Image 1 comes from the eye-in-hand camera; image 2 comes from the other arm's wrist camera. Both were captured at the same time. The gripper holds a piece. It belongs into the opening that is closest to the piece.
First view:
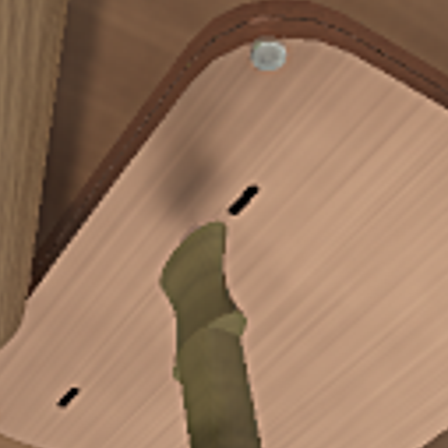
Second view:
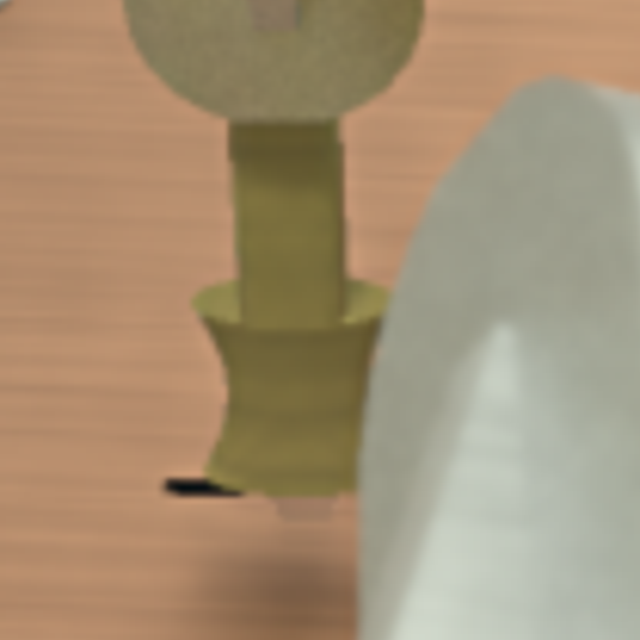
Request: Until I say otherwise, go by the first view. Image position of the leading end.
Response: (188, 233)
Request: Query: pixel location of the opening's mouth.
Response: (243, 200)
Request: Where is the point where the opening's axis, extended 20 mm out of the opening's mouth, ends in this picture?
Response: (249, 305)
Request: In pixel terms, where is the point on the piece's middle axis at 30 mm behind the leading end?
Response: (217, 398)
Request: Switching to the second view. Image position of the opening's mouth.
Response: (203, 488)
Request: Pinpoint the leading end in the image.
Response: (305, 517)
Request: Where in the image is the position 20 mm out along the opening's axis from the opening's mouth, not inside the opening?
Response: (203, 309)
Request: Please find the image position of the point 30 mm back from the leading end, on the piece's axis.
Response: (289, 212)
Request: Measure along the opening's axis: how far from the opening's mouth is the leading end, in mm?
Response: 1.8 mm
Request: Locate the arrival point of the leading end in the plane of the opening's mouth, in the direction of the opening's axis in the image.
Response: (305, 532)
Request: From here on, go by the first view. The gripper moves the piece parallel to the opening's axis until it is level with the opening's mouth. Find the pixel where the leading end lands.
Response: (188, 224)
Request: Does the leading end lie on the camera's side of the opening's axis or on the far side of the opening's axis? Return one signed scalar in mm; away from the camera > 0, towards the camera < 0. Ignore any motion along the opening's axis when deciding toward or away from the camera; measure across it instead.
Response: 4.5
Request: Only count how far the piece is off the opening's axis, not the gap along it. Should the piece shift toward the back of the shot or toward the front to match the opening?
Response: Toward the front
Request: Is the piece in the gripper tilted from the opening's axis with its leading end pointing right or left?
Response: left
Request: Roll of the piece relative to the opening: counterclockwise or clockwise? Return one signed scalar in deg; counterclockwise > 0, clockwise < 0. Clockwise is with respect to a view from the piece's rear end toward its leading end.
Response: 0
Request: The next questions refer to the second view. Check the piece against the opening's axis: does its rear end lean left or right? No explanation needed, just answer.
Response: left
